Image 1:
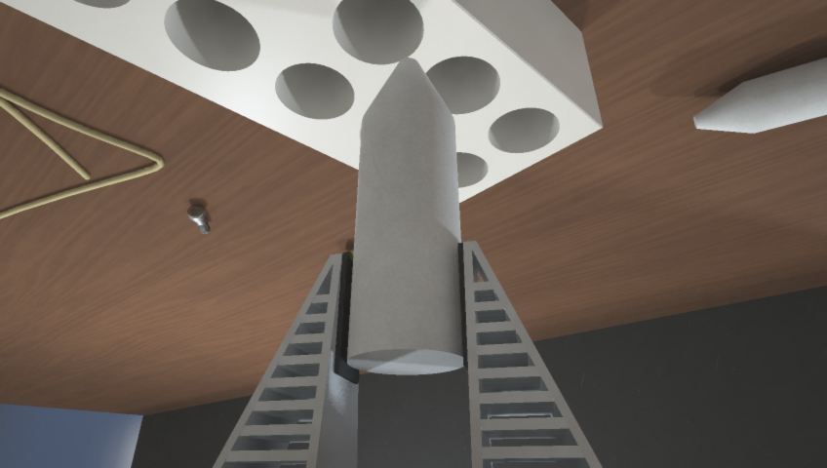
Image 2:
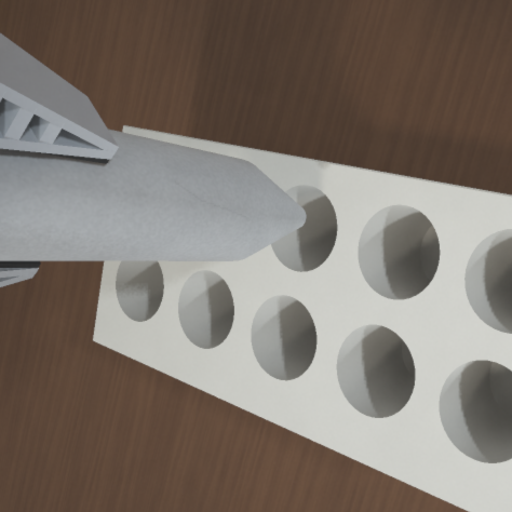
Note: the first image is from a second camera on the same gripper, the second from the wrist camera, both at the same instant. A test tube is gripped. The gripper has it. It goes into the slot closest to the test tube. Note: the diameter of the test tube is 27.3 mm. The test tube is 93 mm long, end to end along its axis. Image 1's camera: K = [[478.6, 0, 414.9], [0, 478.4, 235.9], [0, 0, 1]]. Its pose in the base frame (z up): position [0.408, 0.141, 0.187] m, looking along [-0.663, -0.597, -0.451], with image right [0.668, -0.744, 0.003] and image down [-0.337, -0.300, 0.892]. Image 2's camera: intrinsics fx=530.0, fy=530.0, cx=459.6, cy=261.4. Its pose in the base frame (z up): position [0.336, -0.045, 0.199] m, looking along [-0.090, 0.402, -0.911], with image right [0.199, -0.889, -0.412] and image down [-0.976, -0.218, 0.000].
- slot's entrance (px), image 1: [378, 29]
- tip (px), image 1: [408, 66]
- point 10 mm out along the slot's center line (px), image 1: [377, 51]
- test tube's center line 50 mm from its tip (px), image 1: [408, 202]
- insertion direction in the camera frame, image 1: [0.00, -0.89, 0.45]
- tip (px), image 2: [297, 217]
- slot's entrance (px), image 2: [301, 228]
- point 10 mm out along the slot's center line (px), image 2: [280, 226]
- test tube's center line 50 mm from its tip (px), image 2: [142, 199]
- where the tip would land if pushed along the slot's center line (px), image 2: [325, 220]
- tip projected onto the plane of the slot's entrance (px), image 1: [408, 36]
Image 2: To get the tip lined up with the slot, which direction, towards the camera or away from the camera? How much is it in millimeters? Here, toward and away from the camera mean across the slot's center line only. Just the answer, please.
away, 9.5 mm
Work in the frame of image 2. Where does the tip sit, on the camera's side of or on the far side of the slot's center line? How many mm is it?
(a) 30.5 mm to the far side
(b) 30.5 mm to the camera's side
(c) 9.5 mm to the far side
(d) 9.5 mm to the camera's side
d
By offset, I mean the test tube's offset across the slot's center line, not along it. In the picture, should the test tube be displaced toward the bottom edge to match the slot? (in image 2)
Yes
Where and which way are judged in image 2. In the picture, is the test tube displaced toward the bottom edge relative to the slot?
No
